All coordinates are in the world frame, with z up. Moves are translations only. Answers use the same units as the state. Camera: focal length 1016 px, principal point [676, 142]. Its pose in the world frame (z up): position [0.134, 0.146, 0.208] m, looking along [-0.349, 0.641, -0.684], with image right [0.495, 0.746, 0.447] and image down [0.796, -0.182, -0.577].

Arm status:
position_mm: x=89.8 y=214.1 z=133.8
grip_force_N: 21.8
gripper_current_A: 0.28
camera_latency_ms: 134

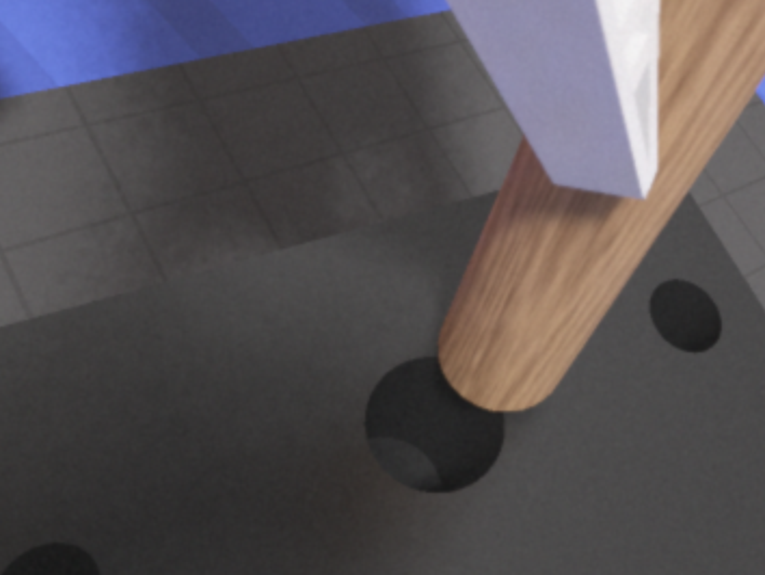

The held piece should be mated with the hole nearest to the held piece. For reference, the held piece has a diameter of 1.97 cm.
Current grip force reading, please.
21.8 N
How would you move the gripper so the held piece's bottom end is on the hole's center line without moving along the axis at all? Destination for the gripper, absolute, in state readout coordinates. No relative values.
x=95.8 y=200.9 z=133.8
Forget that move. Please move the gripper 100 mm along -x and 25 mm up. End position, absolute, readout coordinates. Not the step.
x=-10.2 y=214.1 z=158.8
